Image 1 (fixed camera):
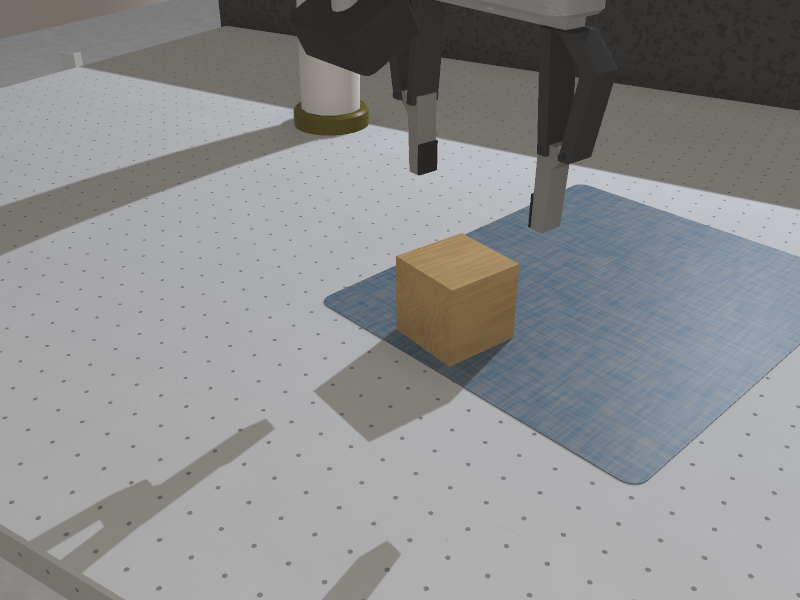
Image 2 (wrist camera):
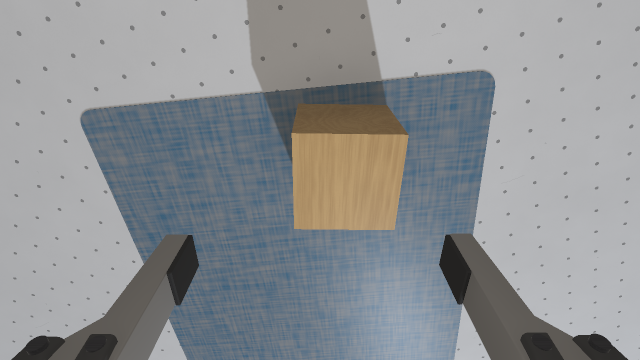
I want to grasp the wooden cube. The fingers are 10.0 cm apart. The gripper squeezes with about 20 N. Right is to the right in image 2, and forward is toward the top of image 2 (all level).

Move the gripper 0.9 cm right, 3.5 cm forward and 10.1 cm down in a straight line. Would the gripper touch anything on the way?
No.
